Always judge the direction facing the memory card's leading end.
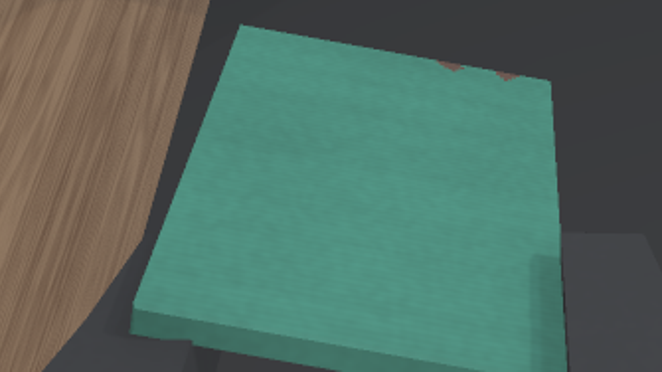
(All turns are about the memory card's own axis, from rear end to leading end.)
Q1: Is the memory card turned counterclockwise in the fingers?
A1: Yes
